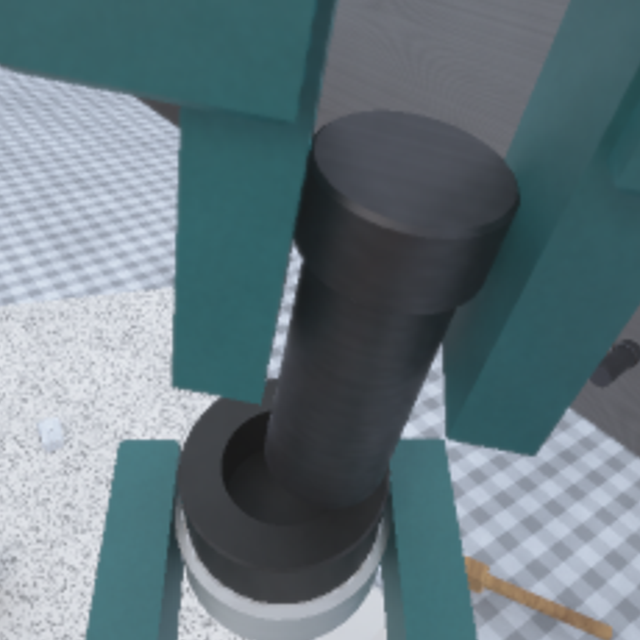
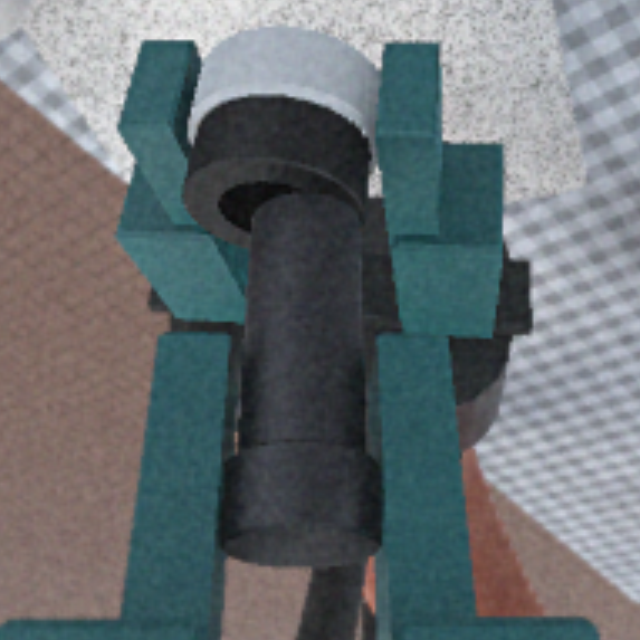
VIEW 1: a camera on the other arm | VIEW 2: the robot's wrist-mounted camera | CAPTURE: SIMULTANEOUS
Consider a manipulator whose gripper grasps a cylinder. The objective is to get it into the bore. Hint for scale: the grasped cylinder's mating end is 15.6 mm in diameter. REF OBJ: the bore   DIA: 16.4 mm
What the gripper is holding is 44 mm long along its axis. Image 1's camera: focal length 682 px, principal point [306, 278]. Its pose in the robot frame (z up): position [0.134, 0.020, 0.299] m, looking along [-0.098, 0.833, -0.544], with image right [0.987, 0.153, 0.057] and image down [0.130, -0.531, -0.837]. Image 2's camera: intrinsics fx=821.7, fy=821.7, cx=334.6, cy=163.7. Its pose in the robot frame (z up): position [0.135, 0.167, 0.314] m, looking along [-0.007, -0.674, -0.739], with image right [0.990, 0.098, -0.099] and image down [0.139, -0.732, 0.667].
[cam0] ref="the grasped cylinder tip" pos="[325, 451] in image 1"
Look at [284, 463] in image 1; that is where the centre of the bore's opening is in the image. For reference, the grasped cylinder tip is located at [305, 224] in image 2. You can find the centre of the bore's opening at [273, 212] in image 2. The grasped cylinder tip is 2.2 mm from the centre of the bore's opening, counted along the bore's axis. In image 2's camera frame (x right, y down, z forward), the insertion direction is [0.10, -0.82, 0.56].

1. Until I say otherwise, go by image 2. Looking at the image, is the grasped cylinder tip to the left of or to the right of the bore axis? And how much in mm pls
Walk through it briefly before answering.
Tip at [305, 224], bore at [273, 212]
Gap along the axis ≈ 2.2 mm
Pushed straight in, it lands at [307, 211]
Its miss has a component of 33.5 px to the right
Scale that way ≈ 6.85 px/mm
Offset = 33.5 / 6.85 = 4.9 mm
Answer: Right, 4.9 mm
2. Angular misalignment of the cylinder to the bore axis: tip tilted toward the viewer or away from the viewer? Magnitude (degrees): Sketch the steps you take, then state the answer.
If it were straight, the cylinder would be seen about 61° from end-on
It's seen about 56° from end-on
Its rear end leans 61 - 56 = 5° toward the viewer, so its tip points away from the viewer
Answer: Away, 5 deg
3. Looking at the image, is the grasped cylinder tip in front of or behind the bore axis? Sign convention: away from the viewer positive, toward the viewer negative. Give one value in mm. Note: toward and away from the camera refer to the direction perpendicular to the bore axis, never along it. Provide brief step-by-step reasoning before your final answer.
Image 2: tip at [305, 224], bore at [273, 212]
Image 1: tip at [325, 451], bore at [284, 463]
Let g be the gap along the axis, d the offset away from image 2's camera, and s the offset to the right in image 2
s ≈ 4.9 mm
In image 2 it looks 1.1 mm out along the axis: 0.87 g + 0.5 d - 0.01 s = 1.1
In image 1 it looks 1.6 mm out along the axis: 0.47 g - 0.86 d - 0.18 s = 1.6
Solving: g = 2.3 mm, d = -1.6 mm
Answer: -1.6
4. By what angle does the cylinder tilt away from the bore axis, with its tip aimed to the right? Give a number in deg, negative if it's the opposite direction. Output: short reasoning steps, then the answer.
Tip at [305, 224]
30 mm back along its center line: [302, 429]
If it were straight, that would be at [276, 434]
The difference has a component of 24.2 px to the right
At about 8.17 px/mm, that's 24.2 / 8.17 = 3.0 mm
Its rear end leans asin(3.0 / 30) = 6° that way, so its tip points to the left
Answer: -6
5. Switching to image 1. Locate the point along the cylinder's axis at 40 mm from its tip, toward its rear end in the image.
[405, 197]
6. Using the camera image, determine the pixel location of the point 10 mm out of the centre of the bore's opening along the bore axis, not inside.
[286, 422]
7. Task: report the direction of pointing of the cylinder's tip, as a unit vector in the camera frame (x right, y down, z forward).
[-0.15, 0.72, 0.67]
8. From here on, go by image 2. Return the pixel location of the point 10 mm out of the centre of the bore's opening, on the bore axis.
[263, 273]
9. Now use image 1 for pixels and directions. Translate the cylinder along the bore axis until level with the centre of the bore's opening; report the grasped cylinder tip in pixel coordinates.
[324, 460]
